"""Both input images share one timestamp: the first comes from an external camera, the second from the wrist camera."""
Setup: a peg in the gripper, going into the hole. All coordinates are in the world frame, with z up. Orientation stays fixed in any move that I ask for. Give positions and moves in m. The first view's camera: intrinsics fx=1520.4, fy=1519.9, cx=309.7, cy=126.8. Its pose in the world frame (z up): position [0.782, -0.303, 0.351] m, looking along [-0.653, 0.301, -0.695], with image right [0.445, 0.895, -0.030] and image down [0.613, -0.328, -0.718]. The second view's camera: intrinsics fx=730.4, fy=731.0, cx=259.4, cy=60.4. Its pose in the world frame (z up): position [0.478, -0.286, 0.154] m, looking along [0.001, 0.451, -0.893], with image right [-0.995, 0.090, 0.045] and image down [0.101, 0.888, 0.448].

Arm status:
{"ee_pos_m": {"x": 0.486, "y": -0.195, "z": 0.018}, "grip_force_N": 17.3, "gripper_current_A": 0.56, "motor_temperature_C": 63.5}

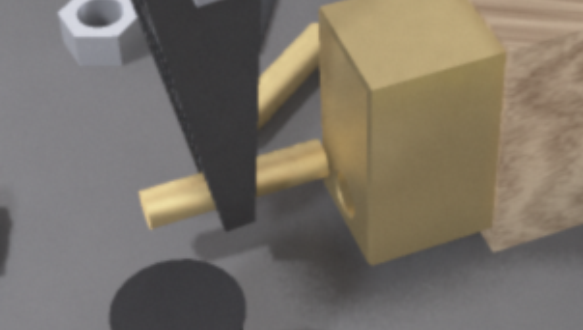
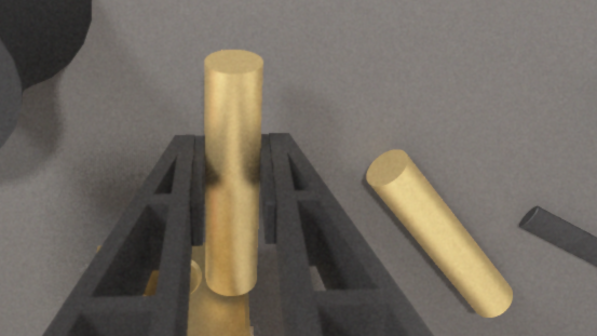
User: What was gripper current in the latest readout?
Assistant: 0.56 A
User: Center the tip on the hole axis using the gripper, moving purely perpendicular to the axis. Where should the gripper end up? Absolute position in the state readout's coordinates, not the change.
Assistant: {"x": 0.501, "y": -0.196, "z": 0.016}
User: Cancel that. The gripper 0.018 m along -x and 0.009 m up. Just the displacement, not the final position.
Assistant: {"x": -0.018, "y": 0.000, "z": 0.009}
